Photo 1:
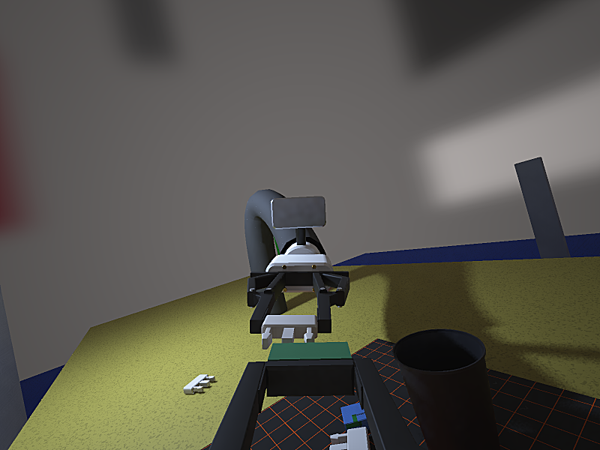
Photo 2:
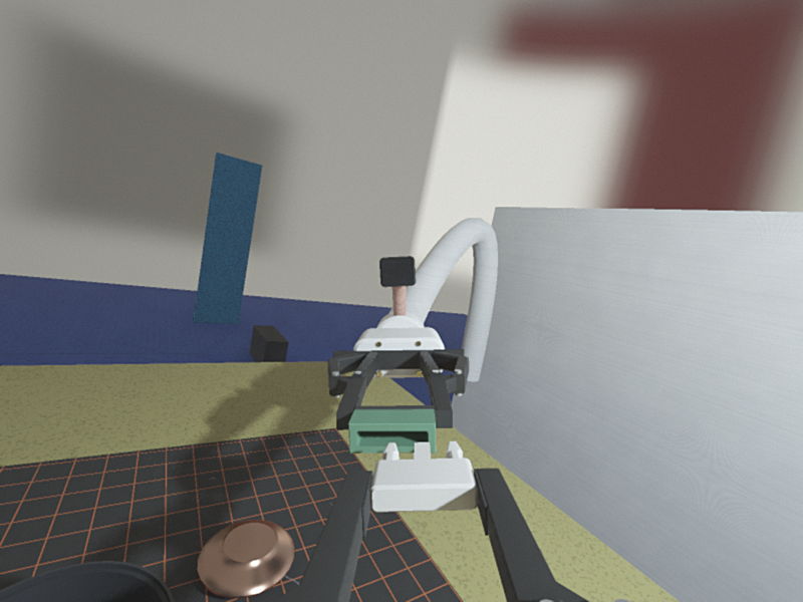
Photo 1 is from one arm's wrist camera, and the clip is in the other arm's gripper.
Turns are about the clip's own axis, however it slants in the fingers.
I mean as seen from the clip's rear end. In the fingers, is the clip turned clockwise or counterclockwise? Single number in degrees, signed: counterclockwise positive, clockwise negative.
0
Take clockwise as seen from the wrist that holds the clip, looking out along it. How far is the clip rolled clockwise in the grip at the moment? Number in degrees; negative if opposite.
0
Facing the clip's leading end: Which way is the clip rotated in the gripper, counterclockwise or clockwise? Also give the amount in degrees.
0°
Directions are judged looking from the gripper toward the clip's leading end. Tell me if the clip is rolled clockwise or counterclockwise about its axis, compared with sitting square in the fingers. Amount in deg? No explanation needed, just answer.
0°
